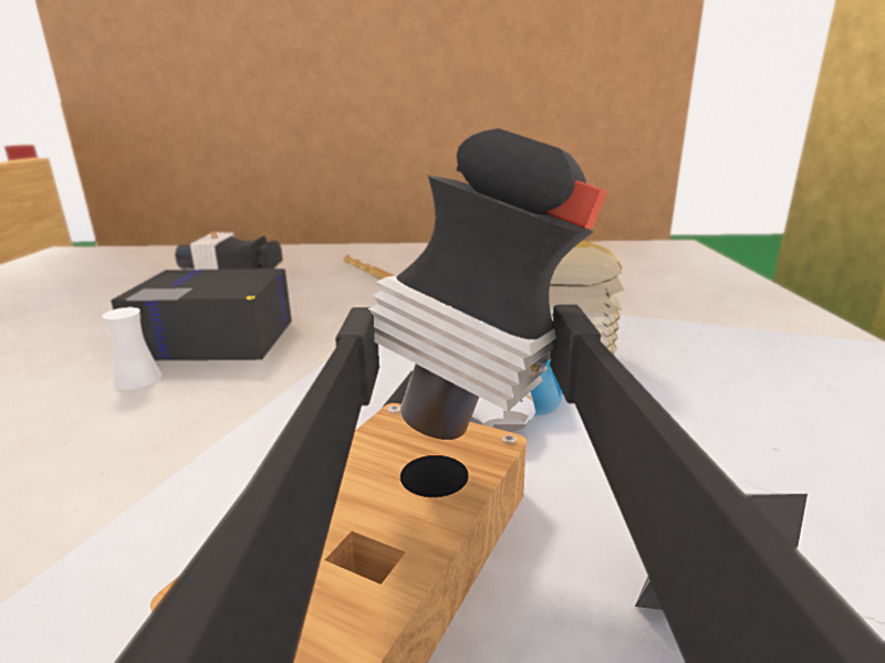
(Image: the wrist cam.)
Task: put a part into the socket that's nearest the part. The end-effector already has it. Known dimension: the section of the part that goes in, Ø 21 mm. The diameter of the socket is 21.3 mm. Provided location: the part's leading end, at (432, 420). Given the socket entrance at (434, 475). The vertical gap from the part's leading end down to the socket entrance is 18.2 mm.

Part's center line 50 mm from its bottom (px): (489, 265)
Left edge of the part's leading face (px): (401, 411)
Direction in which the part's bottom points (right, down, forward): [-0.31, 0.89, 0.32]
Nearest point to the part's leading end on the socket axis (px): (433, 424)

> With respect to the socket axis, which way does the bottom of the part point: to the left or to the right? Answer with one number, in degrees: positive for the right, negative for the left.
-19

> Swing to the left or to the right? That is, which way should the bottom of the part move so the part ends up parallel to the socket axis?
Right

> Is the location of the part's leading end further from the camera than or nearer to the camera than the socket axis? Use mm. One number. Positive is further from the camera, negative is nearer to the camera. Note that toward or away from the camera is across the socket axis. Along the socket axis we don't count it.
2.2

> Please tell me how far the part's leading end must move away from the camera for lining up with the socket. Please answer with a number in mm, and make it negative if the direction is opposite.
-2.2

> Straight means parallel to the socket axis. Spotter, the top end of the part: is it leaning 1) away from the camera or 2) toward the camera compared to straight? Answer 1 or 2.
1

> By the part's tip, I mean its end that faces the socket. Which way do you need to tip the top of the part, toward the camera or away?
toward
